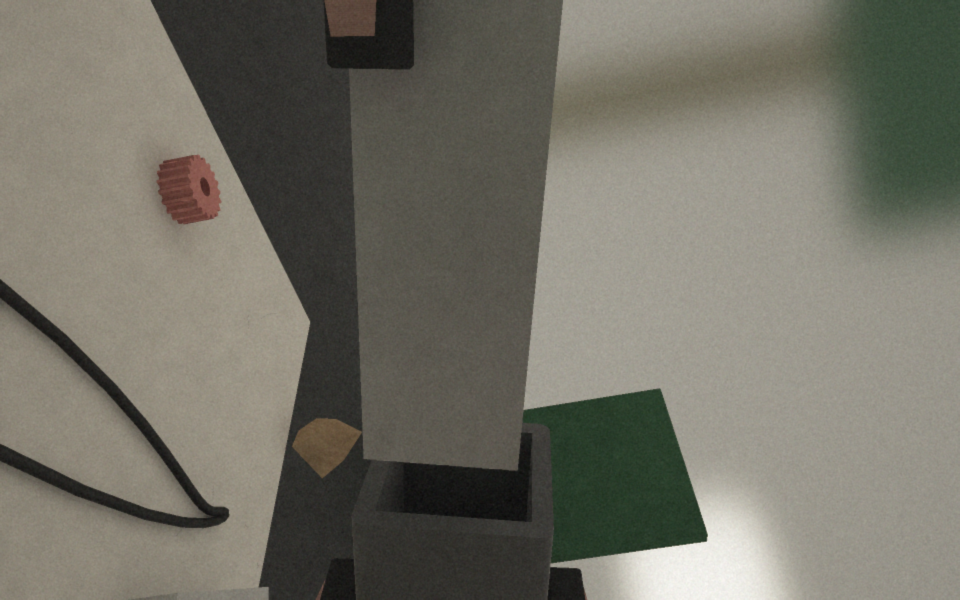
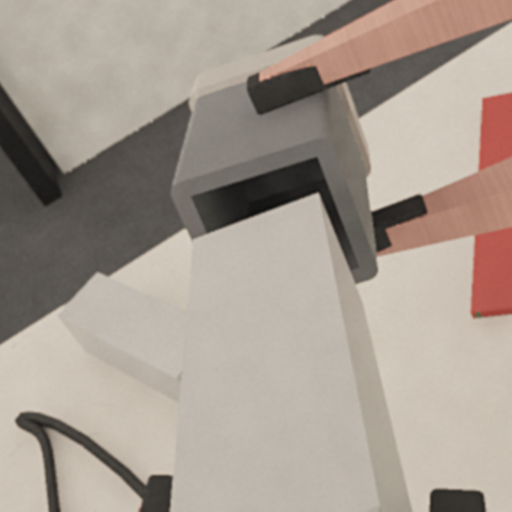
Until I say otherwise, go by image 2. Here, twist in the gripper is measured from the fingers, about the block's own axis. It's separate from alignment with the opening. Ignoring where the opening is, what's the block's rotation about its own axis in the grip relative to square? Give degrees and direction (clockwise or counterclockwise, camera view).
21° counterclockwise

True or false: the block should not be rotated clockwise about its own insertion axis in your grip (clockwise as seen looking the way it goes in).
False

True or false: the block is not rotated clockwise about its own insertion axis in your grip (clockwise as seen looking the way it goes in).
True

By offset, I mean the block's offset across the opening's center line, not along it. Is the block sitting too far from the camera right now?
Yes

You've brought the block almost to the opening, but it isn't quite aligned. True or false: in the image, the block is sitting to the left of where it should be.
False

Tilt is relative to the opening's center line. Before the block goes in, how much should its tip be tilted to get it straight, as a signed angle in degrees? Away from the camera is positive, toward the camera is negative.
-3°

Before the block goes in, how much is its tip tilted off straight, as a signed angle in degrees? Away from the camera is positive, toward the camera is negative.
+3°

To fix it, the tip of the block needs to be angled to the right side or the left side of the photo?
It needs to be angled to the right side.

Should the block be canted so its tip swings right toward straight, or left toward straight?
Right
